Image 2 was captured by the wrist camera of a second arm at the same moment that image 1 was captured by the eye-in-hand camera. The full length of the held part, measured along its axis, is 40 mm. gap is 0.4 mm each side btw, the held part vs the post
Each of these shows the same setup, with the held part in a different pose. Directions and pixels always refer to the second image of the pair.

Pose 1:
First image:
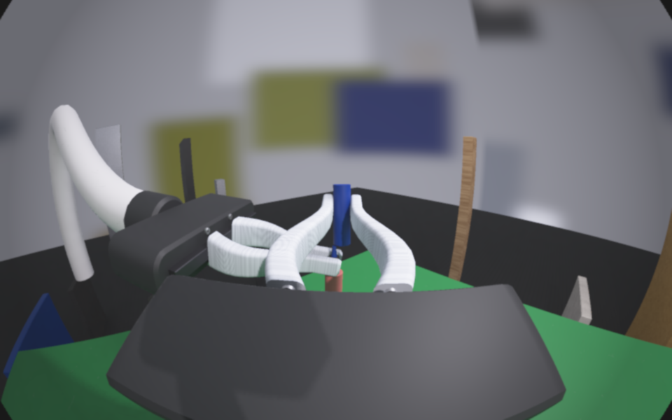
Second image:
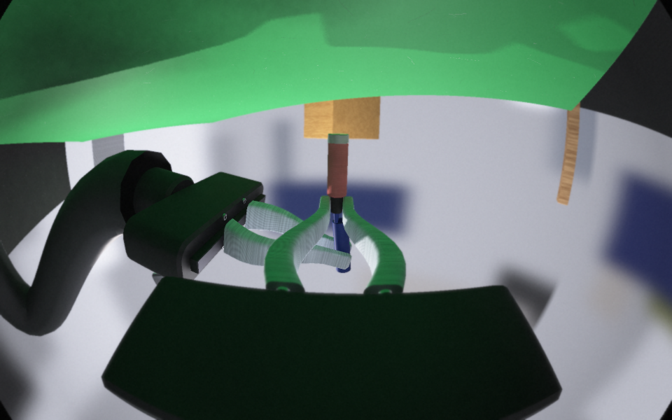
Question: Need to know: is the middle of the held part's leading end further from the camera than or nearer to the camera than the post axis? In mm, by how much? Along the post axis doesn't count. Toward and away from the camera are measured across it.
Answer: Further, 5.0 mm
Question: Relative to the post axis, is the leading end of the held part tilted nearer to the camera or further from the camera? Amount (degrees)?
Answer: Further, 2°
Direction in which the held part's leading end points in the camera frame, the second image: [-0.07, -0.94, -0.33]
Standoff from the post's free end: 0.7 mm

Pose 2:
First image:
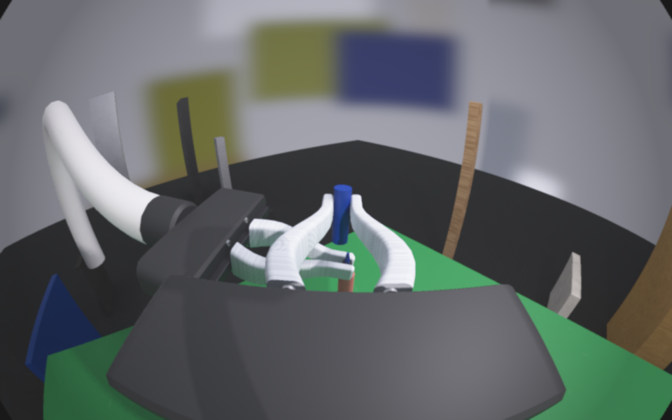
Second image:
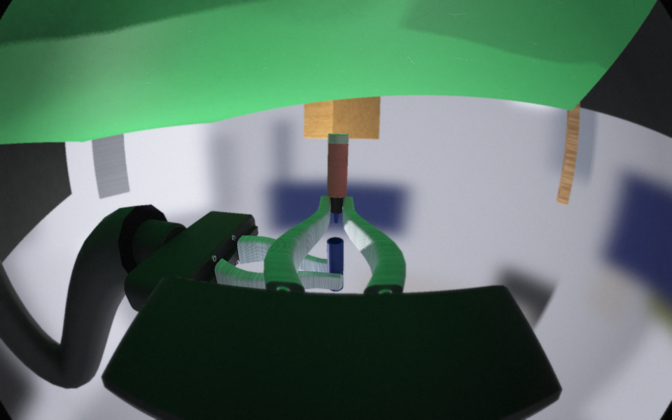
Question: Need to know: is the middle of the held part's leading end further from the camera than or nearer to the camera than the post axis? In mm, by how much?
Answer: Nearer, 6.6 mm
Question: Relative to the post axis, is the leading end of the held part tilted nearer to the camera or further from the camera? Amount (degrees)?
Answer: Nearer, 1°
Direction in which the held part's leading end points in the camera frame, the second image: [-0.01, -0.93, -0.37]
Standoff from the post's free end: 10.7 mm

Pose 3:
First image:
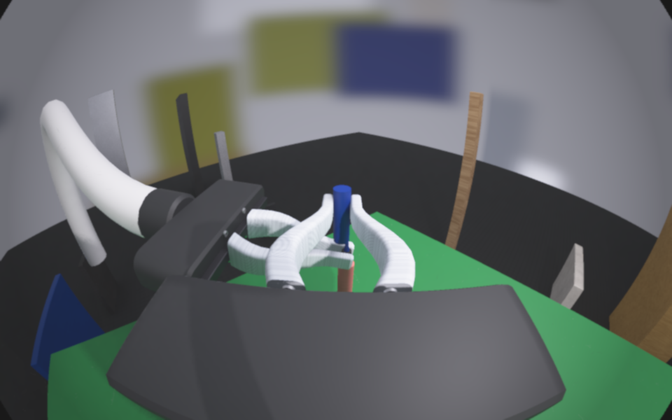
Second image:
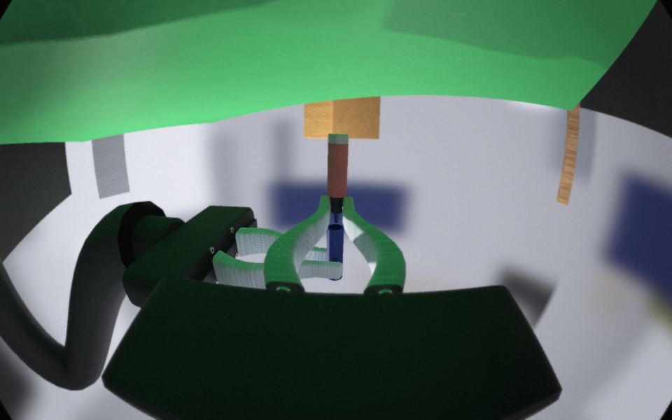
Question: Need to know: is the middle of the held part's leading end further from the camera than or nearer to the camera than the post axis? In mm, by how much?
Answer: Nearer, 4.1 mm
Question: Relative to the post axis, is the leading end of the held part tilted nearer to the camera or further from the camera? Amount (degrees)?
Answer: Further, 1°
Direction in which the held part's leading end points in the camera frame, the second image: [0.02, -0.94, -0.35]
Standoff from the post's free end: 1.6 mm

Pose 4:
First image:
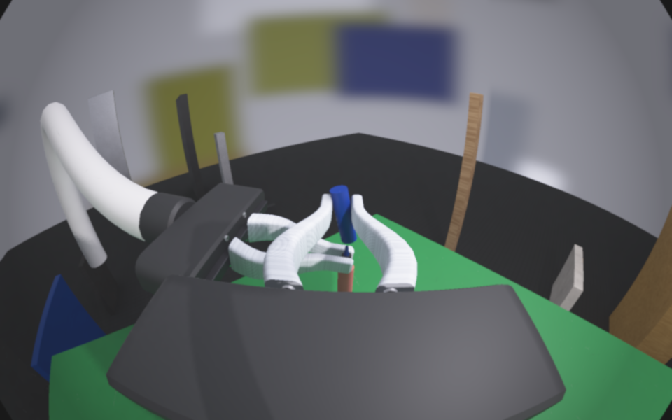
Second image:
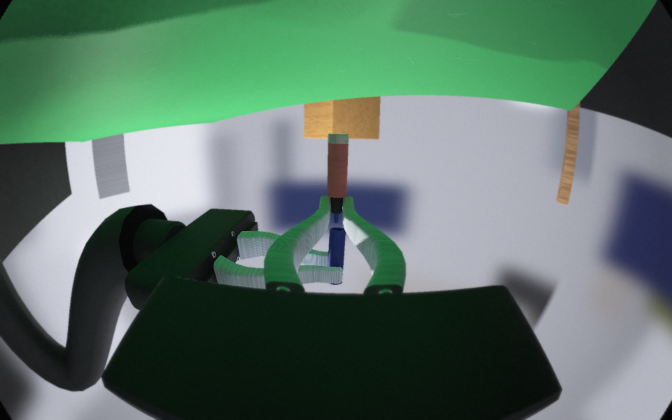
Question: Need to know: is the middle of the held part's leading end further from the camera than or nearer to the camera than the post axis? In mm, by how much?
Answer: Further, 1.3 mm
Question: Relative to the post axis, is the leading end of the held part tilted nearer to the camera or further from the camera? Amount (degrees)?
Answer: Further, 12°
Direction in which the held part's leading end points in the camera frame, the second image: [0.06, -0.99, -0.16]
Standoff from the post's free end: 5.7 mm

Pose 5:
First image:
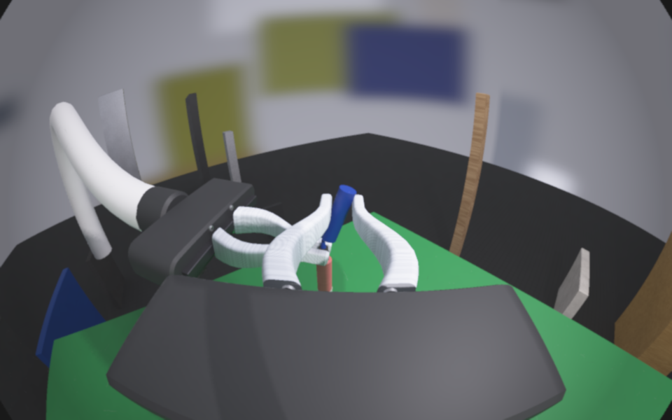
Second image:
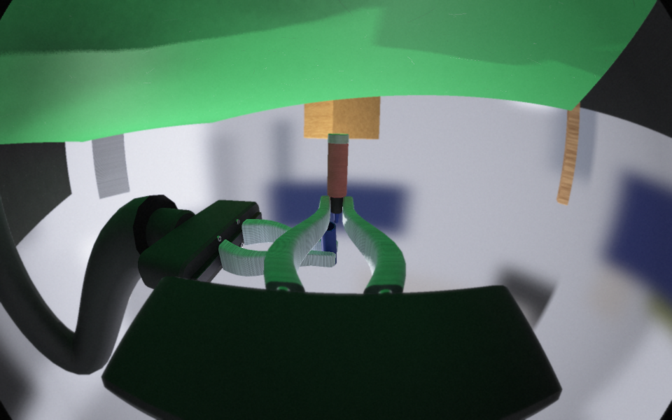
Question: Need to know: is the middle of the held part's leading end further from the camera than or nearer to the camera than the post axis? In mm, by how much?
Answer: Further, 5.1 mm
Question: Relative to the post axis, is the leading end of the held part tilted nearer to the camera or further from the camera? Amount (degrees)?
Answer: Nearer, 19°
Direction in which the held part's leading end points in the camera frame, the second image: [-0.02, -0.77, -0.64]
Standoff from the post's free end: 5.4 mm
